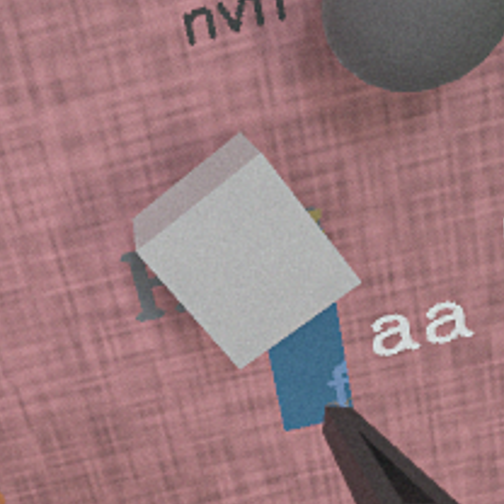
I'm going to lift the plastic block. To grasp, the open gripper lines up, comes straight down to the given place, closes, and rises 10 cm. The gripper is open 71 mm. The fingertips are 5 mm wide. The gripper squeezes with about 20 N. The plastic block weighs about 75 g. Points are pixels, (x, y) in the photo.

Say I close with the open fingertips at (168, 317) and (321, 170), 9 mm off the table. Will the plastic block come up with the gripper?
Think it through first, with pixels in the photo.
Way in: clear.
The fingers overlap it by 26 mm from their tips.
Width at the pads: 46 mm
Once gripped, the pads press on it about 5° from head-on.
Weight: about 75 g
Center of mass: (239, 248), 3 mm horizontally from the middle of where it's gripped
The pads can hold that.
Answer: Yes.
